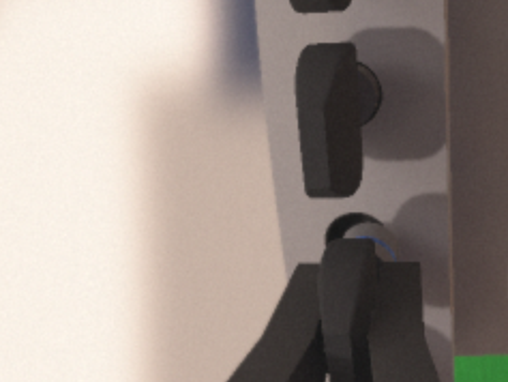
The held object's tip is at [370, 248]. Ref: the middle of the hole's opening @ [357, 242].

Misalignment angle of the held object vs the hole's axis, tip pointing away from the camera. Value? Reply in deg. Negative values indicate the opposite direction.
1
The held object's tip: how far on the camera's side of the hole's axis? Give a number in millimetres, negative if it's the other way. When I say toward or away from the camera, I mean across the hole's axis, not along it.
-0.3
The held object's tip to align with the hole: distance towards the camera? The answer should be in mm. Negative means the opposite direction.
0.3
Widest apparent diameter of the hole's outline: 60 px
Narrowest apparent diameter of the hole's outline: 53 px
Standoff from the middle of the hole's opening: 0.3 mm
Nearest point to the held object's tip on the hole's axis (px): [357, 243]
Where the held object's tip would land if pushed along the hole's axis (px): [370, 247]
